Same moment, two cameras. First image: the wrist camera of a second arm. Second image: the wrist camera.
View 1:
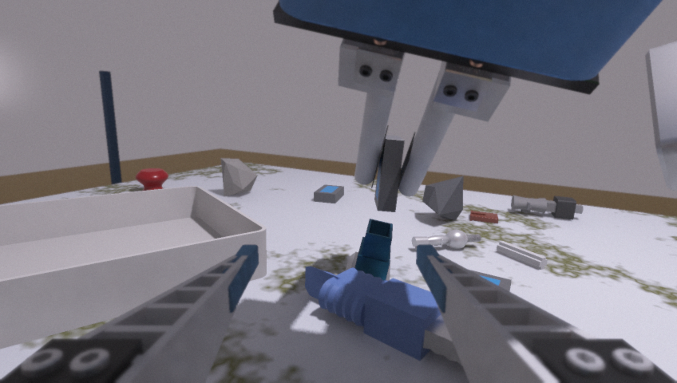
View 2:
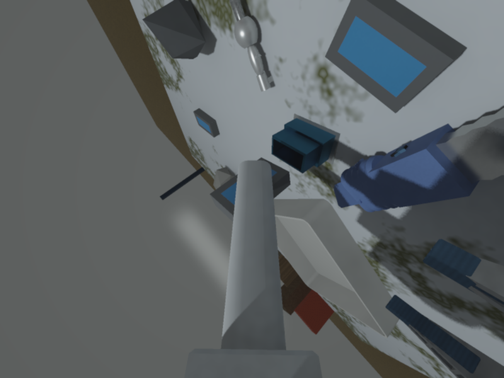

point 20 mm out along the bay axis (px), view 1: [386, 199]
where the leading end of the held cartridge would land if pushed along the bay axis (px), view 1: [378, 230]
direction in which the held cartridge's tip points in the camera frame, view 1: [-0.08, 0.97, 0.25]
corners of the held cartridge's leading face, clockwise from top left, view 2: [261, 157], [289, 171], [290, 184], [264, 169]
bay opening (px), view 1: [380, 228]
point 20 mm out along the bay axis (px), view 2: [266, 167]
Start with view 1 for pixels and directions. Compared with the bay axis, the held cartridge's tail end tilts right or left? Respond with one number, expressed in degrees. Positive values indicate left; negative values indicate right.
5.9
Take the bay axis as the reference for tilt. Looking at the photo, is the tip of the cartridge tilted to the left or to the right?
To the right.
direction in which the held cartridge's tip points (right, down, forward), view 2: [0.74, -0.57, 0.35]
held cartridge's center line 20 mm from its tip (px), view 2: [253, 187]
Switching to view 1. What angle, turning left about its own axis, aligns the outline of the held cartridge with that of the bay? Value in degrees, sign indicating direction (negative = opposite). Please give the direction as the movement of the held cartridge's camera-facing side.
7.7
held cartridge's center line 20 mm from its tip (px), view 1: [388, 175]
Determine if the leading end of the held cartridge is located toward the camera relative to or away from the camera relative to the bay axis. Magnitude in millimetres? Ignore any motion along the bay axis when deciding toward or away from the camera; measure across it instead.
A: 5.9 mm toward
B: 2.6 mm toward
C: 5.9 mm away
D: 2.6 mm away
A
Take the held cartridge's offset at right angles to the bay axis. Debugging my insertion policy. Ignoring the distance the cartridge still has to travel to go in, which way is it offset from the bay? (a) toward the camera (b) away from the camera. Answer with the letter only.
a
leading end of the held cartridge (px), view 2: [275, 170]
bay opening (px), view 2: [286, 154]
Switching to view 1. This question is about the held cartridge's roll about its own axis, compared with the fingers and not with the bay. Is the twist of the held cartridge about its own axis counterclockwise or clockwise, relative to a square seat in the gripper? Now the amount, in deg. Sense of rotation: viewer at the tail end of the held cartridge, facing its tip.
7.7 degrees counterclockwise
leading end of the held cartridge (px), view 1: [384, 205]
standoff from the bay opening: 17.2 mm
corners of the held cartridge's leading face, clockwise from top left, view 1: [374, 199], [390, 201], [395, 212], [377, 210]
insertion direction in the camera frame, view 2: [0.75, -0.50, 0.42]
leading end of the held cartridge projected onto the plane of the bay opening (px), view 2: [292, 159]
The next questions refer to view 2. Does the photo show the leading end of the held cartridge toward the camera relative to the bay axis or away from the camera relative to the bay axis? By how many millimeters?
3.0 mm toward
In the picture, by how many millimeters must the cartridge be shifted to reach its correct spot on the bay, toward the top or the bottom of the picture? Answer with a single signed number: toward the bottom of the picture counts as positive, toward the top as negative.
-5.1 mm
